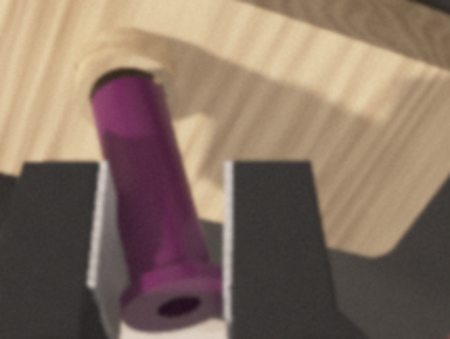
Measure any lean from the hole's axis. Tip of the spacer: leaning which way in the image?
Left
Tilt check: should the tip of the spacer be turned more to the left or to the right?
right
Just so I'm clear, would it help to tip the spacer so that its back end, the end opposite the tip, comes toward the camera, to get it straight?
Yes
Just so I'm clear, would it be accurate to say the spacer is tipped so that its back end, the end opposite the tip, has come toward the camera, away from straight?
No
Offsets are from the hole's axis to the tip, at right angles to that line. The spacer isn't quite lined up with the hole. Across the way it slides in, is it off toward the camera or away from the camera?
toward
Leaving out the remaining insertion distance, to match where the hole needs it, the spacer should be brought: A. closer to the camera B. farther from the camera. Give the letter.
B
